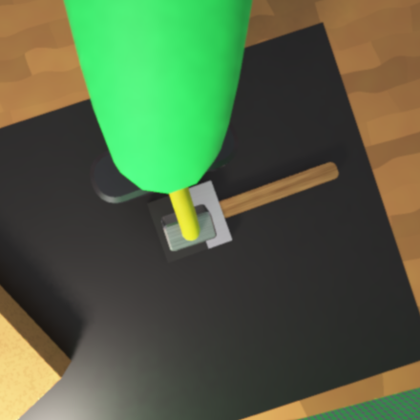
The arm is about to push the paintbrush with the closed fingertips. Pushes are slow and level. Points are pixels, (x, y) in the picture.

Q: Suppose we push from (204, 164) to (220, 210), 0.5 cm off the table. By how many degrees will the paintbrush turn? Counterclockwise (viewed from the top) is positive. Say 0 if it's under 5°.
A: 0
